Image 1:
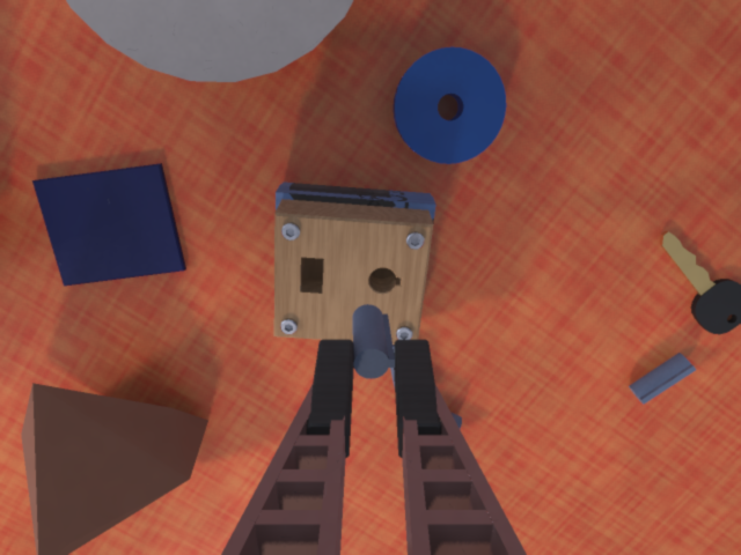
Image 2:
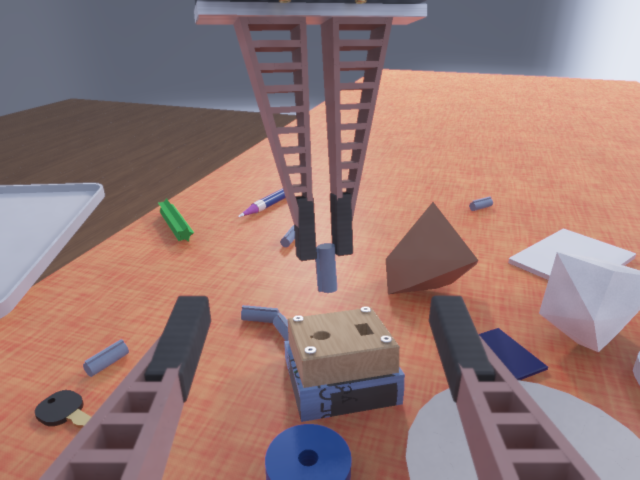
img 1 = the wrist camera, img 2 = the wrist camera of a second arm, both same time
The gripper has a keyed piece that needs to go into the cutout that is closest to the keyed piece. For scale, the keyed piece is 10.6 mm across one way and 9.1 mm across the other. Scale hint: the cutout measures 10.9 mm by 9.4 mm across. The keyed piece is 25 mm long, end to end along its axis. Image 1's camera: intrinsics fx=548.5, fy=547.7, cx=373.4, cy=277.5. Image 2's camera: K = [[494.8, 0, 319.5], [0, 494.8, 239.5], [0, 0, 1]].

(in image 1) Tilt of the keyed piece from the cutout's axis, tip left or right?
Left

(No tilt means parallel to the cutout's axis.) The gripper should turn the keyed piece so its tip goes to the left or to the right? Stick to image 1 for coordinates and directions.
So the tip goes to the right.

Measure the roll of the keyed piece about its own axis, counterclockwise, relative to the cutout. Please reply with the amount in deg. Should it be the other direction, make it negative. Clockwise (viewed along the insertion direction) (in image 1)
+4.6
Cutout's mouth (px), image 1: [382, 280]
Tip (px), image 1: [367, 317]
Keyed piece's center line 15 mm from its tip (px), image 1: [369, 344]
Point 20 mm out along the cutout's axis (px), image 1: [384, 307]
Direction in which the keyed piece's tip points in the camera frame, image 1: [-0.05, -0.42, 0.91]
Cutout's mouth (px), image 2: [321, 335]
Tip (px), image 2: [329, 289]
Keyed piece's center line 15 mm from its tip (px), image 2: [327, 263]
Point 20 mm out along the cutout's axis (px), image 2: [320, 302]
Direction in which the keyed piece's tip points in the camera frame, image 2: [0.08, 0.94, 0.33]
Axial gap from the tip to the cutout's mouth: 26 mm
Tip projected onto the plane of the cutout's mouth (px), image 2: [330, 333]
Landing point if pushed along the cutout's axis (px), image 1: [368, 280]

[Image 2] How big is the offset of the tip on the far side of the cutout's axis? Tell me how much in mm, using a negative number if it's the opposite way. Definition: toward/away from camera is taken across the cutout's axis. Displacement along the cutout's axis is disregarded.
+2
